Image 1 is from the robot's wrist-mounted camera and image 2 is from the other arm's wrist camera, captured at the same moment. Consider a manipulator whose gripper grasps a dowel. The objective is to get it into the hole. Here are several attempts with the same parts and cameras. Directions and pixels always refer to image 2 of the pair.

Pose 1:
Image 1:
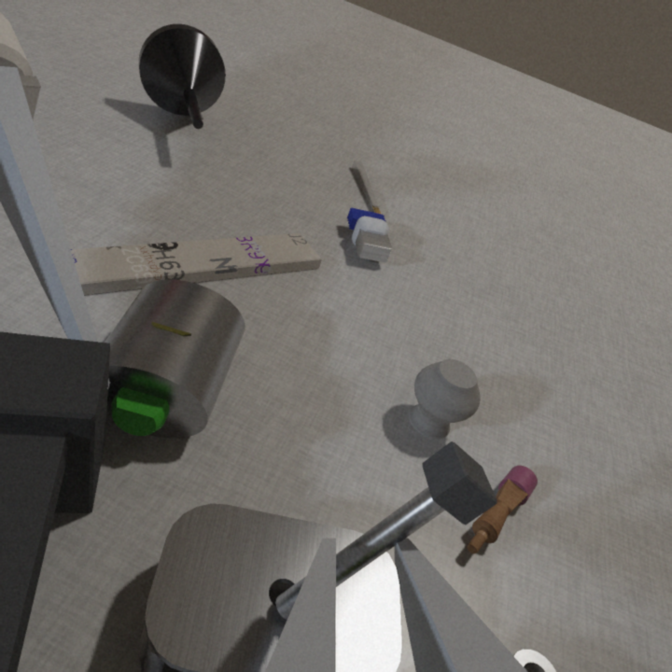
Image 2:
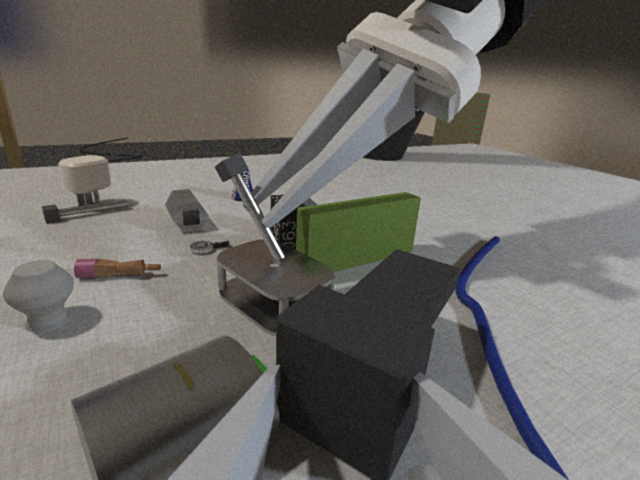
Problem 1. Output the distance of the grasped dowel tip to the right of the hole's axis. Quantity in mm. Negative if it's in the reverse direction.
3
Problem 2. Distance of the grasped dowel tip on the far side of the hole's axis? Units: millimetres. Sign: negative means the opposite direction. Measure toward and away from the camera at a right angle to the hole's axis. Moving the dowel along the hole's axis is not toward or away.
3
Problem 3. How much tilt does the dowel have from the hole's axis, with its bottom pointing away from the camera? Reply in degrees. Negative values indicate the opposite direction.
-15
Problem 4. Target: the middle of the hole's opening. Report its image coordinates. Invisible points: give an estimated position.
(274, 263)
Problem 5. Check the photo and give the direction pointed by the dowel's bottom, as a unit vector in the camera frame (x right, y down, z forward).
[0.45, 0.88, 0.16]

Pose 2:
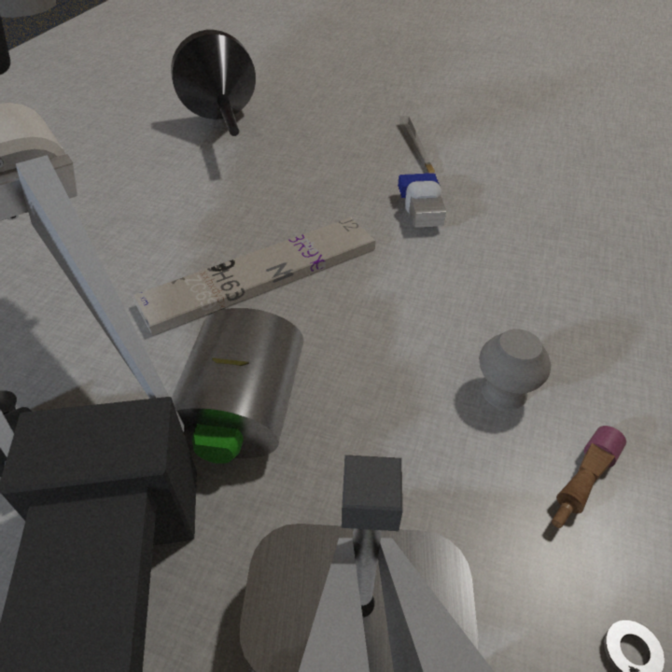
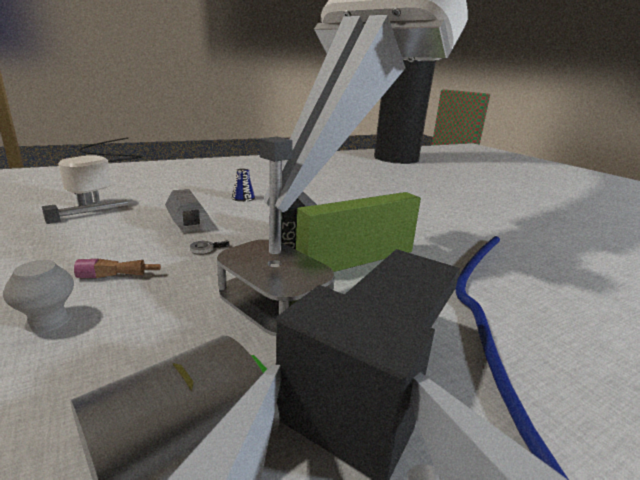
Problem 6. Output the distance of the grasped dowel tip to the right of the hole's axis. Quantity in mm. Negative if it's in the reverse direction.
0
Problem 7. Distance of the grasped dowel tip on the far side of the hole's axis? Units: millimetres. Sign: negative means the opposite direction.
0
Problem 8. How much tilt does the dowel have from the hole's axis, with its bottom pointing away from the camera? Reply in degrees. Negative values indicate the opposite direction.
0
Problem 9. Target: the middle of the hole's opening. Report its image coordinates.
(274, 263)
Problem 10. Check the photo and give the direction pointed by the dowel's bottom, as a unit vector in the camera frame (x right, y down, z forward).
[-0.05, 0.92, 0.38]

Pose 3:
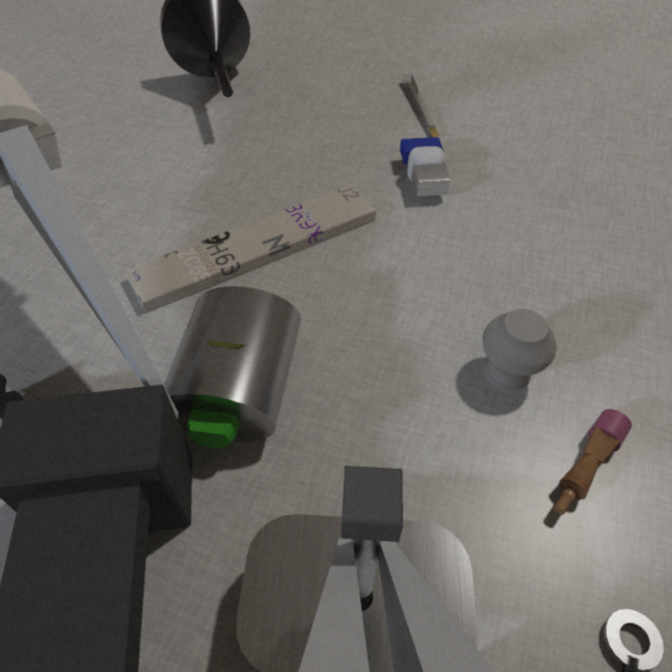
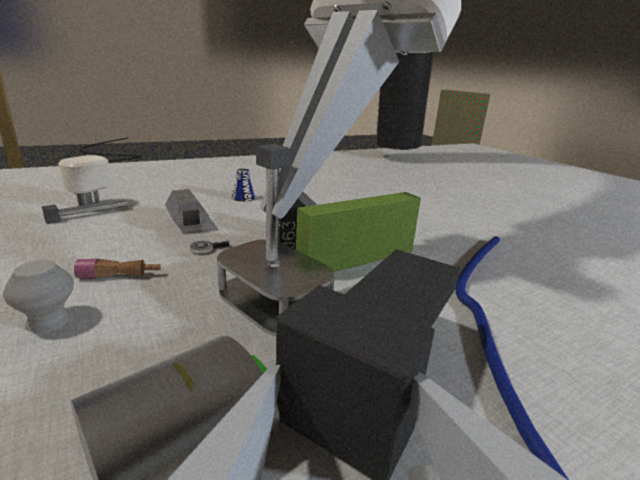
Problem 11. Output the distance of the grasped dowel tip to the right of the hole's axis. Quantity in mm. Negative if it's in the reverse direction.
-2
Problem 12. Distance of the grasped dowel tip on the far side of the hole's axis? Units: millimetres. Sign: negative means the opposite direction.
-1
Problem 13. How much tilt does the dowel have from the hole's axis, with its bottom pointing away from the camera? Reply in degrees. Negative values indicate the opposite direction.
0
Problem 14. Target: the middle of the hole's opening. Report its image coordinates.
(274, 263)
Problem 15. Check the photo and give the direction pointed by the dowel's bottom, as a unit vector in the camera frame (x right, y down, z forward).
[-0.06, 0.92, 0.38]

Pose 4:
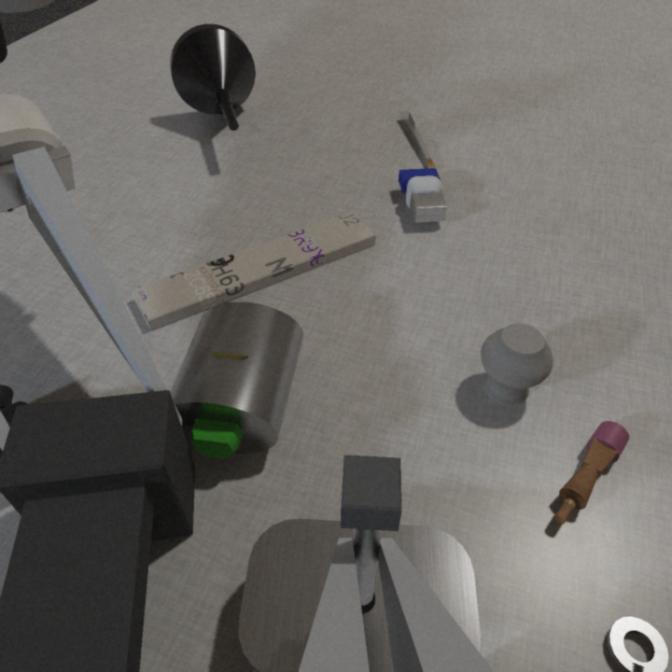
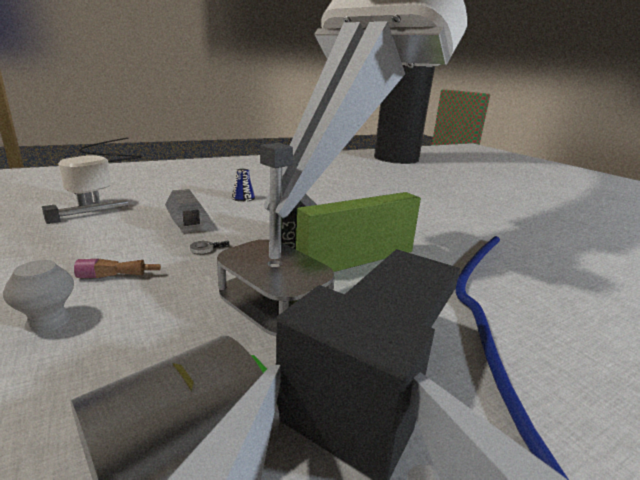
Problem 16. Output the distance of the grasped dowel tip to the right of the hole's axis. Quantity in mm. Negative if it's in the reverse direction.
0
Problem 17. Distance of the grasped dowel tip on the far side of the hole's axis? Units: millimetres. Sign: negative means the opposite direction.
0
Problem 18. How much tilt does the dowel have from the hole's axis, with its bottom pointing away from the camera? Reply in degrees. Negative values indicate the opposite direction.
0
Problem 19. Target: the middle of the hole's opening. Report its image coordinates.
(274, 263)
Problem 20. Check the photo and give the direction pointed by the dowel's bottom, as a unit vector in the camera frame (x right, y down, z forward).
[-0.06, 0.92, 0.38]
